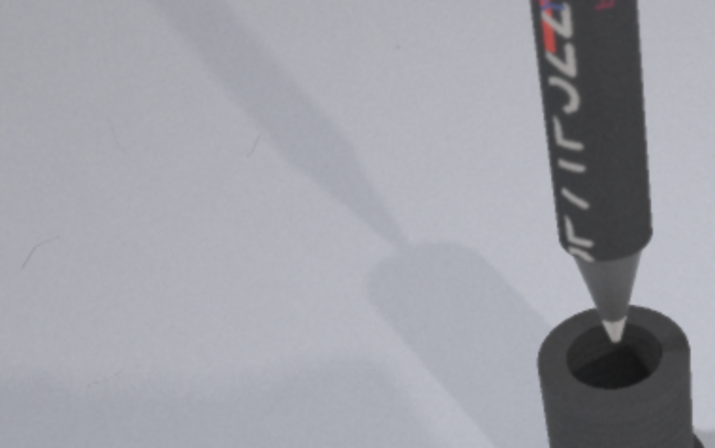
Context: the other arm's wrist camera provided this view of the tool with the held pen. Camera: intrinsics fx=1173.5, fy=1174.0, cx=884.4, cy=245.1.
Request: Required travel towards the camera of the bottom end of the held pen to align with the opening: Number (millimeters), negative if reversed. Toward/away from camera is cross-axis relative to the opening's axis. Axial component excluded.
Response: 0.1
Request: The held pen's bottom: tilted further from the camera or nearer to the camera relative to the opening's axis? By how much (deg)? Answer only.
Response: 4 degrees nearer
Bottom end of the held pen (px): (615, 339)
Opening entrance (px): (614, 355)
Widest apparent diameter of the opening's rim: 97 px
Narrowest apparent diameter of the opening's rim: 66 px
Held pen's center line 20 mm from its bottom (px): (602, 191)
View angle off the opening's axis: 45 degrees
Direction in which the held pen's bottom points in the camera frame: [-0.06, 0.81, 0.58]
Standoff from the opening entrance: 2.4 mm
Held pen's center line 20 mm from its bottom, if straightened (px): (603, 198)
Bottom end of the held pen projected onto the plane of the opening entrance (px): (617, 353)
